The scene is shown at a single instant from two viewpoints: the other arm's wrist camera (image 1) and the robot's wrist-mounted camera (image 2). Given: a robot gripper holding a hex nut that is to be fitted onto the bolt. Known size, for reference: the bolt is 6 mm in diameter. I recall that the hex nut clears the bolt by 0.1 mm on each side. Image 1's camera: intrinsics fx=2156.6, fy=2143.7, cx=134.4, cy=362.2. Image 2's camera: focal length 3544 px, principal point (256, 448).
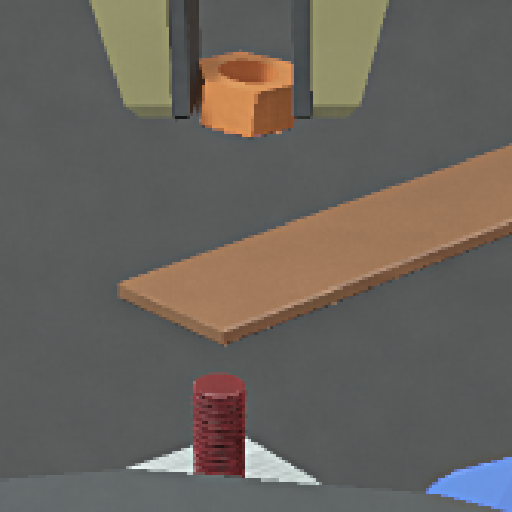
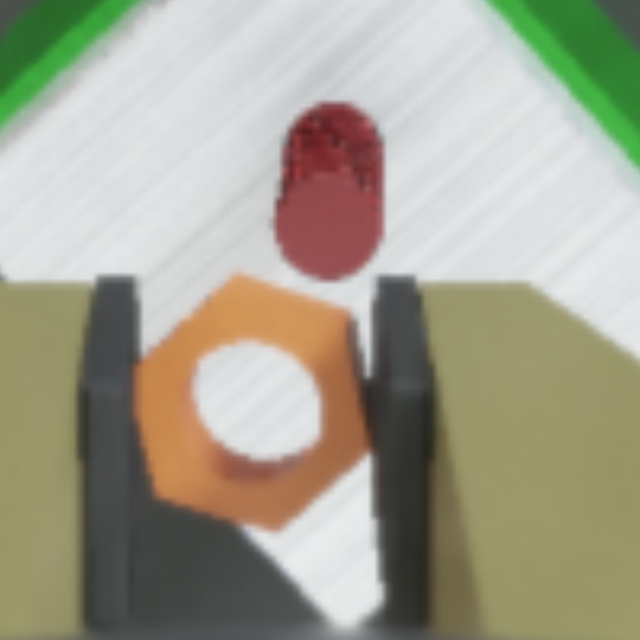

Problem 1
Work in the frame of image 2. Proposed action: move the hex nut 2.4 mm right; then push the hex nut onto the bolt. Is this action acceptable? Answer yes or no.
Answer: No. Swing the hex nut's tail end 5° right and 3° down in the image, pivoting on its leading end. Then make that move, and slide it straight on.
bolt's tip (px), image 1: (219, 384)
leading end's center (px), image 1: (243, 117)
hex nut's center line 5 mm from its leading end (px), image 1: (248, 72)
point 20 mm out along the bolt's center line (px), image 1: (220, 214)
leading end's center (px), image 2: (264, 390)
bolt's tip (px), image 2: (328, 229)
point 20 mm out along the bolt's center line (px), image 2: (321, 321)
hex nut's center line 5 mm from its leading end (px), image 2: (249, 413)
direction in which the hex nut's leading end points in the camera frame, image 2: [0.13, -0.22, 0.97]
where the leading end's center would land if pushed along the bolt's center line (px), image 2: (283, 238)
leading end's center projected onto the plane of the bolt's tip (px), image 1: (241, 383)
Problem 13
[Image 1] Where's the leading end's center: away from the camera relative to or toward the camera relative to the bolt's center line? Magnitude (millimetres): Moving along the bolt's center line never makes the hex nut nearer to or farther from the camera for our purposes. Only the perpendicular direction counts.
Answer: away, 0.3 mm
